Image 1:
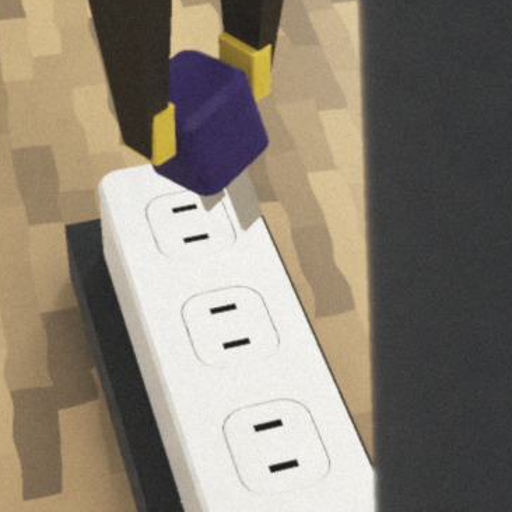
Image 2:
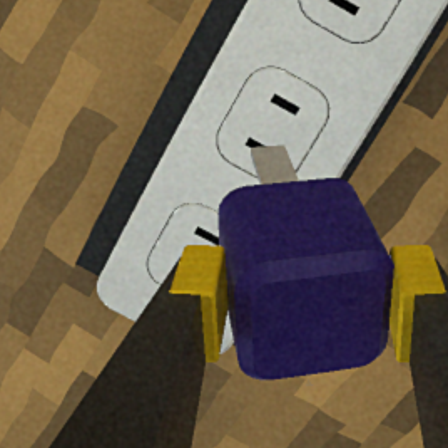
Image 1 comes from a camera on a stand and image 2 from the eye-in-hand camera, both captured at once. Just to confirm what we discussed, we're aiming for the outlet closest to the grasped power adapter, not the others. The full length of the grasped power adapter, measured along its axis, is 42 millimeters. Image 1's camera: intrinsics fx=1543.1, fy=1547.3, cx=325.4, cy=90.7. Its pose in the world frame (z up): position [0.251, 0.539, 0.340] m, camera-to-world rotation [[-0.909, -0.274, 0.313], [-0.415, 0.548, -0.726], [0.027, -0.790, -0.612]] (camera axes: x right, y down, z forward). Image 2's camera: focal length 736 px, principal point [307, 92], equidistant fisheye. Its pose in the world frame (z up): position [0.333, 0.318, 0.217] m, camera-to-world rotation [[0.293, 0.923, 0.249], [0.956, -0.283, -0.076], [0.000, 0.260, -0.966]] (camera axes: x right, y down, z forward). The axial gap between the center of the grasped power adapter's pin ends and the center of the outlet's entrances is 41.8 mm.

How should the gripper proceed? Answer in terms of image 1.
Tilt the grasped power adapter's tail end 15° to the right and 3° further from the camera, pivoting on its tip. Roll it 30° clockwise, as seen from its tail end. Move the grasped power adapter 1.4 mm to the left and 2.9 mm further from the camera. Then slide it straight in.
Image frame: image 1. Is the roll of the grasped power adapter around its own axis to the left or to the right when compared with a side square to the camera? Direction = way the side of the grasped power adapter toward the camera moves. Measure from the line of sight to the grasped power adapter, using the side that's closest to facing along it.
Right
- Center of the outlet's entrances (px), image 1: [229, 325]
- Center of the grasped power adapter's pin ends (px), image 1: [233, 213]
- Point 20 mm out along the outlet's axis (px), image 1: [228, 270]
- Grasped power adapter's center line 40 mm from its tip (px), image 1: [186, 91]
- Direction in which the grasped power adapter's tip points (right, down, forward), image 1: [0.23, 0.73, 0.64]
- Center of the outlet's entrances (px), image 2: [272, 126]
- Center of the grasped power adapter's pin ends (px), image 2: [267, 178]
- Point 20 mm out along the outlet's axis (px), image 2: [268, 154]
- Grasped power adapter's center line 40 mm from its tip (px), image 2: [314, 317]
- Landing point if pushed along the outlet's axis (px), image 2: [276, 114]
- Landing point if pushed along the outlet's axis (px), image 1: [235, 334]
